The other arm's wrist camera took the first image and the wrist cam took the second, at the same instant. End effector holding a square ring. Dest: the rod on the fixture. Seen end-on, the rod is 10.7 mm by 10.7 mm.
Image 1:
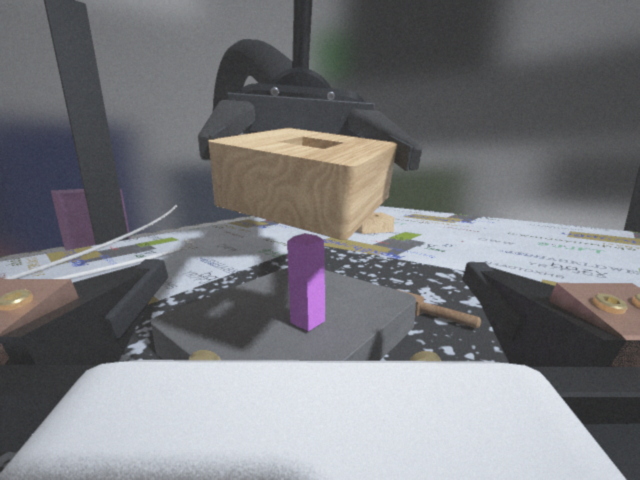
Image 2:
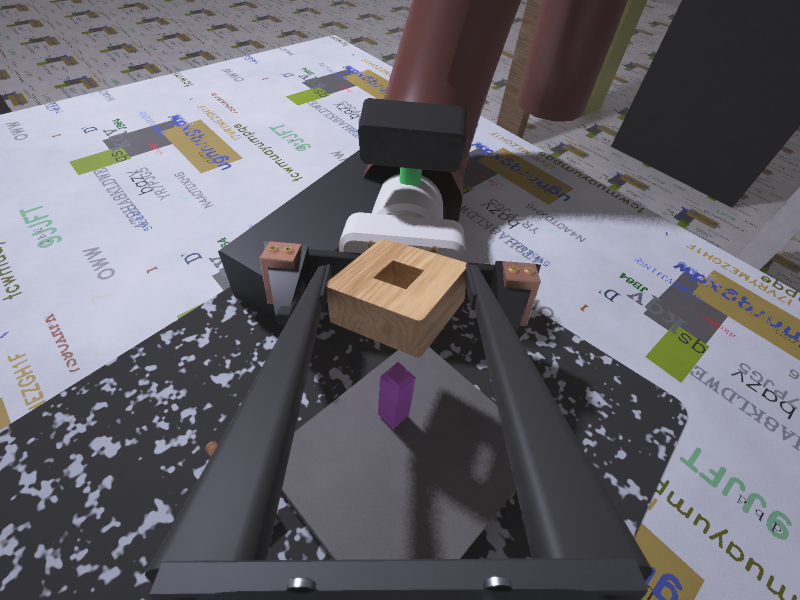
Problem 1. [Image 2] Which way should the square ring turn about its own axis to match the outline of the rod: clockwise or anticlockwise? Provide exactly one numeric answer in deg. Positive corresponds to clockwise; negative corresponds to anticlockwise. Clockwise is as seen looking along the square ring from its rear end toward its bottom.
15

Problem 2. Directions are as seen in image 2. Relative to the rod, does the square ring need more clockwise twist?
Yes.

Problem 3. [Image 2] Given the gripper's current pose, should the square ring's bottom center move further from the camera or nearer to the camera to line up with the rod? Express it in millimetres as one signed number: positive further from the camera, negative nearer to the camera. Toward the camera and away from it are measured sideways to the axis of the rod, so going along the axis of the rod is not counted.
-21

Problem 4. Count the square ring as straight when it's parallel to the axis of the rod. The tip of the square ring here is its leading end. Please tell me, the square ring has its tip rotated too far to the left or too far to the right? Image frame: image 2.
Too far to the right.

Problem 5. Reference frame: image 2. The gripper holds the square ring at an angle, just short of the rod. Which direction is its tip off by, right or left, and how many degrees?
Right, 5 degrees

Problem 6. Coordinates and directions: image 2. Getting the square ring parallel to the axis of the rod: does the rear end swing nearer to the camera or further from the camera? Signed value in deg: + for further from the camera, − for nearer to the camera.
-12

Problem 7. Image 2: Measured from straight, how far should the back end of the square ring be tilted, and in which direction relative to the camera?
12°, toward the camera

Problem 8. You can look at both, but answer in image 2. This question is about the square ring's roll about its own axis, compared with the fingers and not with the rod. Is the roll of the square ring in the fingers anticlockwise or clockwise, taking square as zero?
clockwise
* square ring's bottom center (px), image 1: (309, 200)
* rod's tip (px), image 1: (305, 235)
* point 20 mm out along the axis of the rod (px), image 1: (303, 185)
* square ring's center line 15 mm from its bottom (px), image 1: (311, 152)
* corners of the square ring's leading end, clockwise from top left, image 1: (211, 205), (287, 175), (389, 196), (346, 242)
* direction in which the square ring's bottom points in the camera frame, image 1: [-0.07, 0.89, 0.45]
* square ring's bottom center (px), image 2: (399, 309)
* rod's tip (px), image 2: (398, 374)
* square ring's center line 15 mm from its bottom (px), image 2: (399, 280)
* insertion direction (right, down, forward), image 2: [-0.07, 0.64, 0.77]
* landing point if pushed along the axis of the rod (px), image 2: (396, 333)
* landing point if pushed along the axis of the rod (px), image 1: (310, 250)
